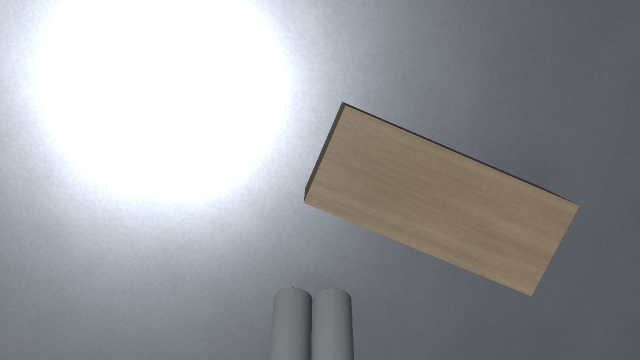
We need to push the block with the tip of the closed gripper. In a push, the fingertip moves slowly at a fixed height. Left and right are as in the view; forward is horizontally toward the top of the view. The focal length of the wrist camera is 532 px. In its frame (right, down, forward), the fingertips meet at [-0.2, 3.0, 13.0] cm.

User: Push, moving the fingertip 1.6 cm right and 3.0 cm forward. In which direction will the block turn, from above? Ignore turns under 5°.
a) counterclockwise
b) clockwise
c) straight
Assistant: b
